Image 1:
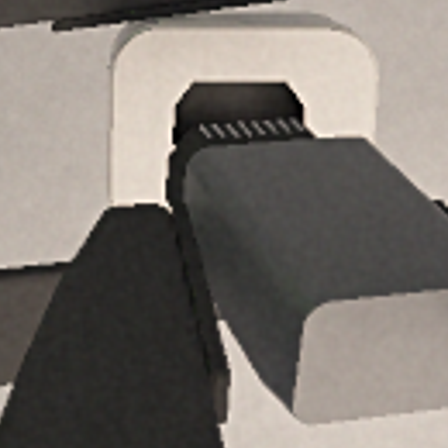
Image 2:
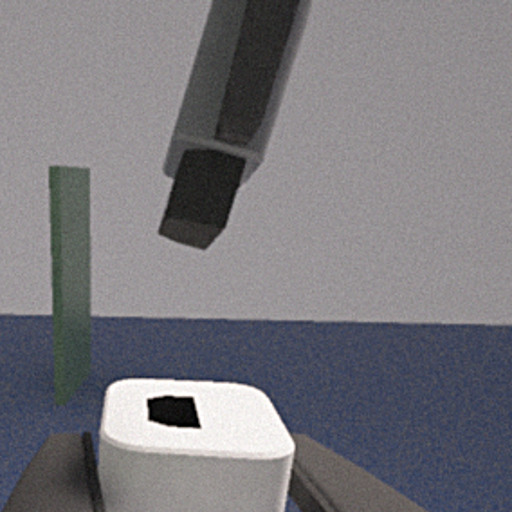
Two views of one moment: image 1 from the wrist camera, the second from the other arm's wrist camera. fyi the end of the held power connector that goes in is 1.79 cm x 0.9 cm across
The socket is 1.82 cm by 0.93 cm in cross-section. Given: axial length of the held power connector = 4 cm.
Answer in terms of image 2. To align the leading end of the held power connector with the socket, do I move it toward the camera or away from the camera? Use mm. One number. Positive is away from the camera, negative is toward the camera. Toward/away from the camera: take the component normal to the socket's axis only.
+2.5
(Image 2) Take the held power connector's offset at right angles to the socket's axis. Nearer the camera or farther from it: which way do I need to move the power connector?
Farther from it.
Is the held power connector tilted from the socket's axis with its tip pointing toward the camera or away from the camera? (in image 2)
Toward
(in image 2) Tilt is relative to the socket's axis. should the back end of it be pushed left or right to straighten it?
left
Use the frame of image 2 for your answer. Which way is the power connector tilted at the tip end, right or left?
Left
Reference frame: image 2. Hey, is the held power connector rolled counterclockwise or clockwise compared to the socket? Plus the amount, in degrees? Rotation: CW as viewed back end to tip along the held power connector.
0°
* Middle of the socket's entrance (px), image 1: (238, 113)
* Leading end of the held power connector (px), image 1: (241, 156)
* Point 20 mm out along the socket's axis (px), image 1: (253, 140)
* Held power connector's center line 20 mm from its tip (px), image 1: (309, 240)
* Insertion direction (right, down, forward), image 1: [0.07, -0.24, 0.97]
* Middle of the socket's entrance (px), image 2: (172, 410)
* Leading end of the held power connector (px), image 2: (187, 234)
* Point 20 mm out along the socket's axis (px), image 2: (181, 299)
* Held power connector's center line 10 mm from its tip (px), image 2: (206, 171)
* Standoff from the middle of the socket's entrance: 30.9 mm
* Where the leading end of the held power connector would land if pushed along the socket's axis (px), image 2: (171, 414)
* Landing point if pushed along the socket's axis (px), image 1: (220, 111)
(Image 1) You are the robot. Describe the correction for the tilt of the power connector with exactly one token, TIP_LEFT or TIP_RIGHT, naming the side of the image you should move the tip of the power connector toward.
TIP_RIGHT
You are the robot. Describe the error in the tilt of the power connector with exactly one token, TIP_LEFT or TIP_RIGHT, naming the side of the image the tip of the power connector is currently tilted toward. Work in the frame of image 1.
TIP_LEFT
